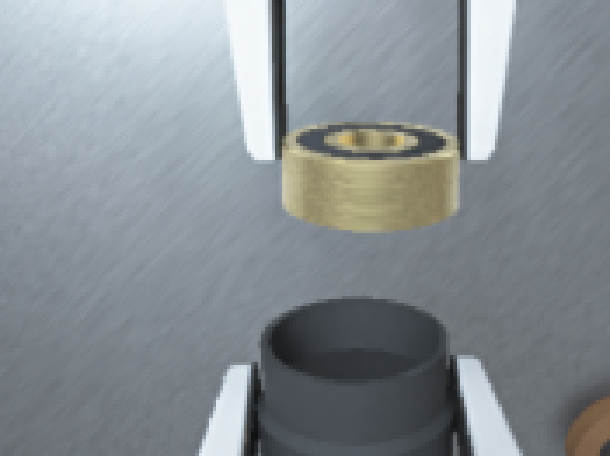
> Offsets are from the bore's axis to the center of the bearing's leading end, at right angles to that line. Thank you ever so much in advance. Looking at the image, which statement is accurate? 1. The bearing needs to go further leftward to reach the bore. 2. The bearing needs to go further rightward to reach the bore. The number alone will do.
1

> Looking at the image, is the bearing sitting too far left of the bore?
No
